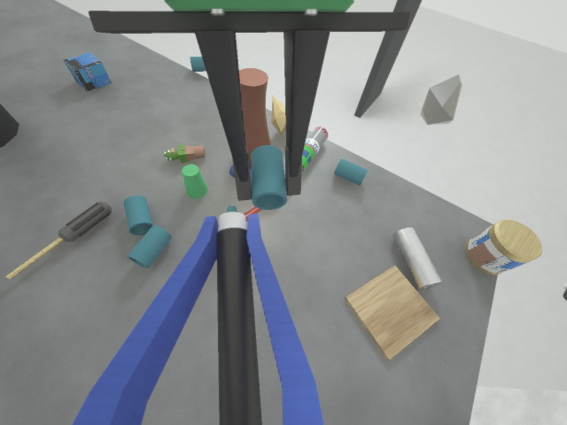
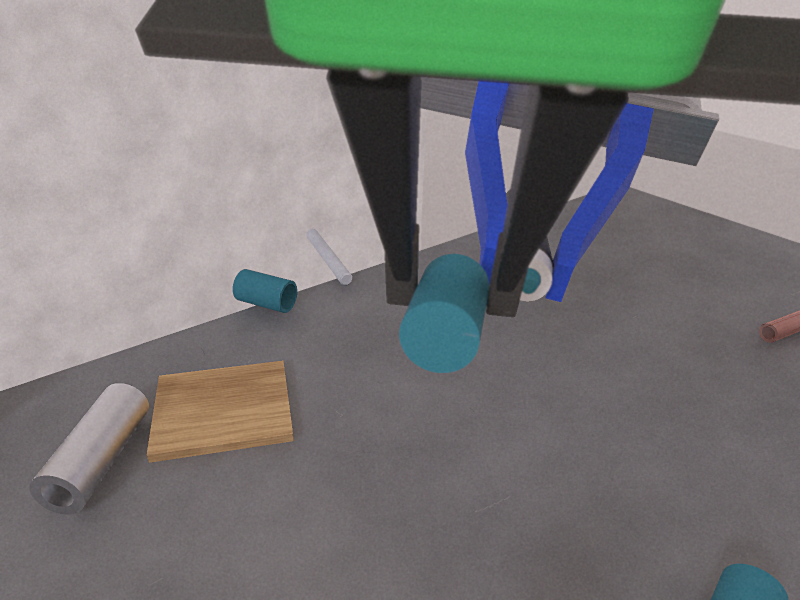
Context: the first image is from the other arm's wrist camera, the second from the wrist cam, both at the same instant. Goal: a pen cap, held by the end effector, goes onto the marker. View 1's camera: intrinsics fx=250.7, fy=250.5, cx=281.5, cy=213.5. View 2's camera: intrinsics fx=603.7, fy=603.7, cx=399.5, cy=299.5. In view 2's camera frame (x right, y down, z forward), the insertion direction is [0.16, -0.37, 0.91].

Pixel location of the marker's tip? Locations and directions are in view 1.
(231, 207)
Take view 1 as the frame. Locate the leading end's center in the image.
(269, 201)
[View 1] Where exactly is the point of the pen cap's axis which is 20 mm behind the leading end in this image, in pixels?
(267, 173)
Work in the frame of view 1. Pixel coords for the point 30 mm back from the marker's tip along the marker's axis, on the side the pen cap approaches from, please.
(229, 163)
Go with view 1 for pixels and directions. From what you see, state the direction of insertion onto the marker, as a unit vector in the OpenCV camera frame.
[0.12, 0.91, -0.40]
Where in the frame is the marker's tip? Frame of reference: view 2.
(528, 286)
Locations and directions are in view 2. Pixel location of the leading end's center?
(455, 285)
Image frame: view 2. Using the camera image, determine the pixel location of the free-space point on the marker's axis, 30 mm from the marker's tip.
(533, 328)
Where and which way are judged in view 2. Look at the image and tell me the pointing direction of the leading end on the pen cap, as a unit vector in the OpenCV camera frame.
[0.20, -0.41, 0.89]
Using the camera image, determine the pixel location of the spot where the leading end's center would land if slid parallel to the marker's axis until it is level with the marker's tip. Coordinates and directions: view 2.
(455, 282)
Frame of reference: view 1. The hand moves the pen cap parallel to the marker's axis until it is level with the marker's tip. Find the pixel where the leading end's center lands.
(270, 205)
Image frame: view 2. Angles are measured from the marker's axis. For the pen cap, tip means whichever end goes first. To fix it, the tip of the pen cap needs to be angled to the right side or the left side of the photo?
It needs to be angled to the left side.
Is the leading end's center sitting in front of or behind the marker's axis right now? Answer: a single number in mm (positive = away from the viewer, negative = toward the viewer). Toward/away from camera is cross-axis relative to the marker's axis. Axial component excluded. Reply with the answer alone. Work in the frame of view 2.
-0.3
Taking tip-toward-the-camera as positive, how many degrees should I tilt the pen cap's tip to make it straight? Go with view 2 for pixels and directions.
-3 degrees
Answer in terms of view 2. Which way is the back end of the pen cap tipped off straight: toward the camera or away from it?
The back end is tipped away from the camera.
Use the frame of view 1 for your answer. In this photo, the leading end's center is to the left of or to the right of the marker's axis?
right
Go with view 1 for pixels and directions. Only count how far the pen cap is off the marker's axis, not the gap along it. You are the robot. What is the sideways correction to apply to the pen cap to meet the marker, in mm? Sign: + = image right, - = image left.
-21.7 mm
